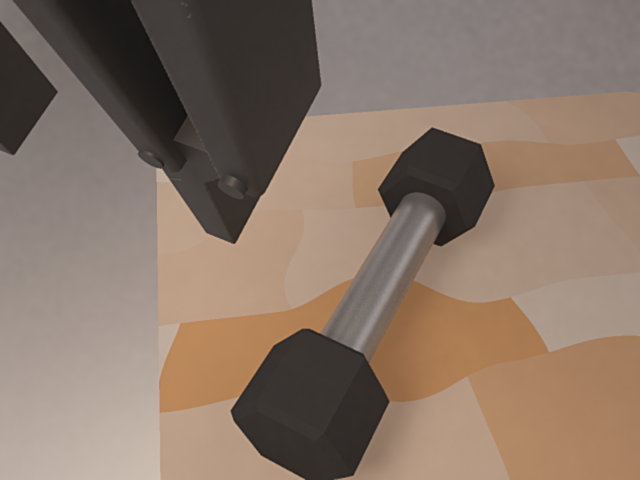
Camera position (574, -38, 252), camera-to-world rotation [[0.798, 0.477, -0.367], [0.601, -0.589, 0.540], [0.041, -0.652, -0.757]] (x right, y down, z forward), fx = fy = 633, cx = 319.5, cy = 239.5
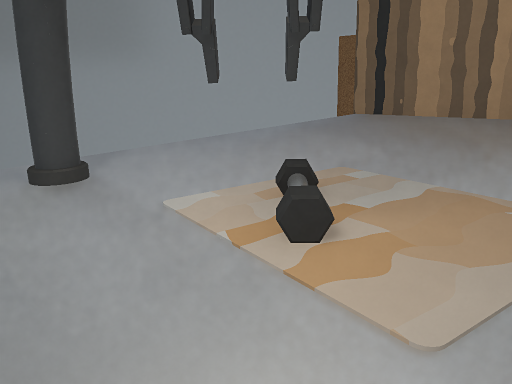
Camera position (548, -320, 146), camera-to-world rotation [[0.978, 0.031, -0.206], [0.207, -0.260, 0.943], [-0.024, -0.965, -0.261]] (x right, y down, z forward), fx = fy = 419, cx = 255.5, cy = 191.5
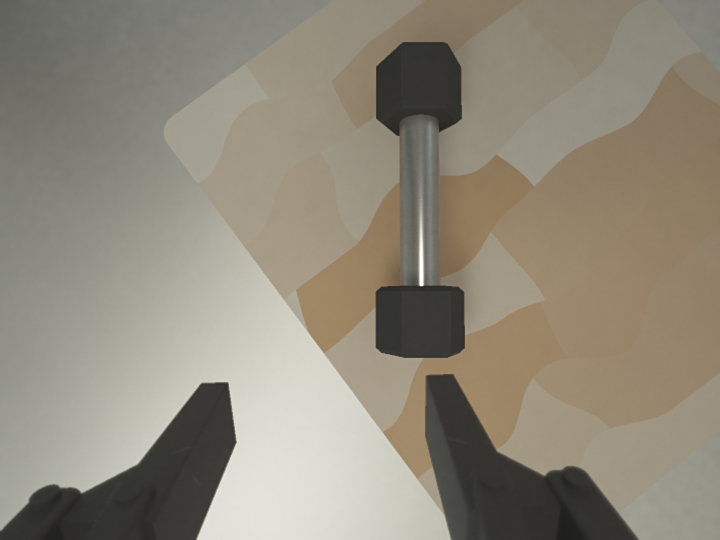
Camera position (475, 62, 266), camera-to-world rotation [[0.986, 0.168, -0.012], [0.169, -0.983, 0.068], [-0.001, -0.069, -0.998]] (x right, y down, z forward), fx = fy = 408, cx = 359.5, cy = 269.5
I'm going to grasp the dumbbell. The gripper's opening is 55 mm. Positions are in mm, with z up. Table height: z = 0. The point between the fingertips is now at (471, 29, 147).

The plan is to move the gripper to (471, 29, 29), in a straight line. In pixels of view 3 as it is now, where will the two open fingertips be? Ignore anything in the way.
(297, 355) and (392, 352)

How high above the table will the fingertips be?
29 mm

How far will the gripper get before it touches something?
About 102 mm

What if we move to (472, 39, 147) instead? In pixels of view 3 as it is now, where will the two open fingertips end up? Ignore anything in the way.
(240, 376) and (432, 369)

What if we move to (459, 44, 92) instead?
(252, 336) and (382, 331)

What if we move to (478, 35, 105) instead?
(286, 369) and (427, 364)

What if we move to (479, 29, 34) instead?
(309, 359) and (406, 355)
